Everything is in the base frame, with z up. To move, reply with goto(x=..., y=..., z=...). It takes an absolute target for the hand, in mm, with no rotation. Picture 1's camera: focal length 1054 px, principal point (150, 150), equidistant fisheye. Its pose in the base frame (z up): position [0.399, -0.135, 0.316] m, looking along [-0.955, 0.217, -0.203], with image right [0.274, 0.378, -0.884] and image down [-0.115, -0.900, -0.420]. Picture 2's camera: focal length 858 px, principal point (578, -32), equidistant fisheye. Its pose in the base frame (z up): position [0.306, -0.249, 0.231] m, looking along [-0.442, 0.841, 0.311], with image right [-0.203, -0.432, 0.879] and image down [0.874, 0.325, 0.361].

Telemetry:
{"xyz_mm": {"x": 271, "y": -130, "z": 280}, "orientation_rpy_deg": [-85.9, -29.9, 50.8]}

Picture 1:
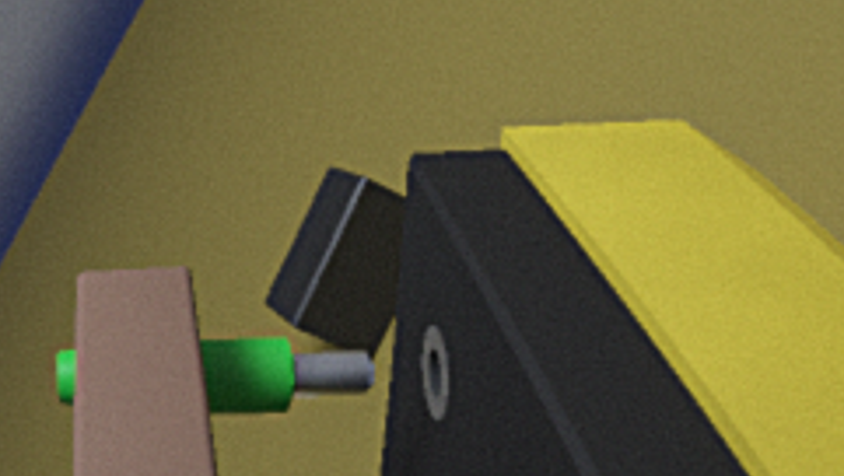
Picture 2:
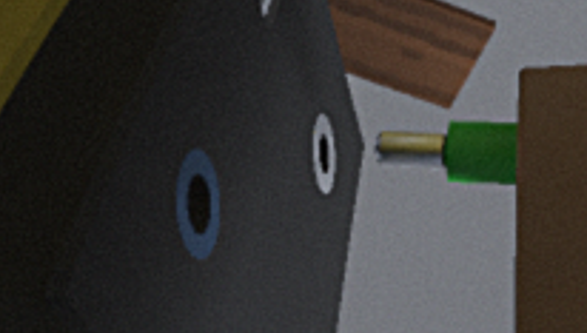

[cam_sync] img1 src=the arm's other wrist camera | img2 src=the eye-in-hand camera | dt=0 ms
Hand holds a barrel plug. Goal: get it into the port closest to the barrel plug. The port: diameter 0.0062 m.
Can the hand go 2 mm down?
goto(x=271, y=-130, z=278)
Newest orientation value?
[-85.9, -29.9, 50.8]
